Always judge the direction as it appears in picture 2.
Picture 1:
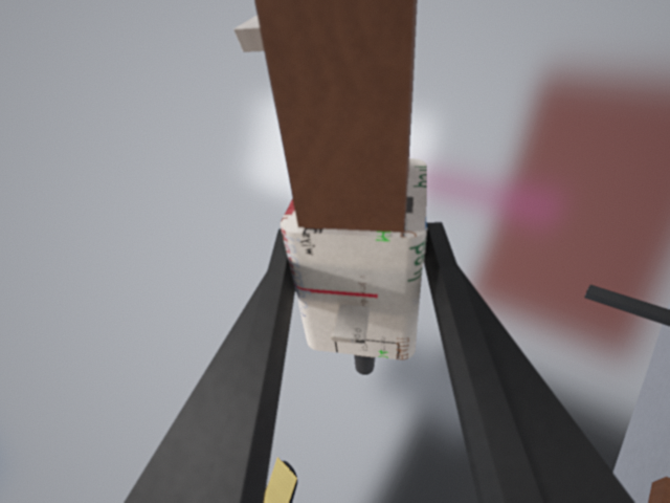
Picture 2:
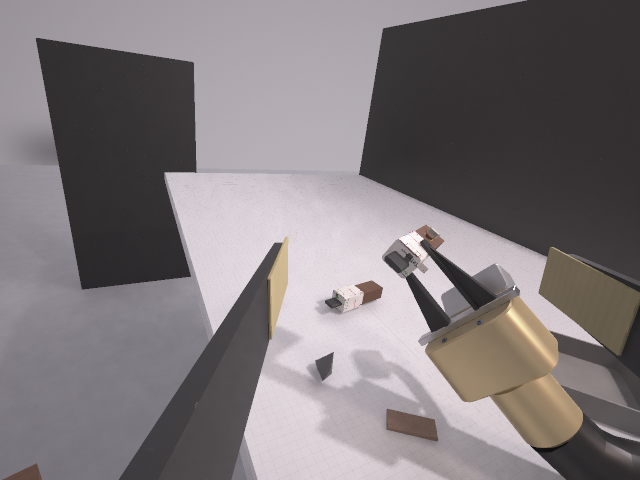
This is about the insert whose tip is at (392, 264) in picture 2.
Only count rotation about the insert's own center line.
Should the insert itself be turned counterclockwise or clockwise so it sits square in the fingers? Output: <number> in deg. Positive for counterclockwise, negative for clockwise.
-9
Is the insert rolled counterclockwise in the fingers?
yes
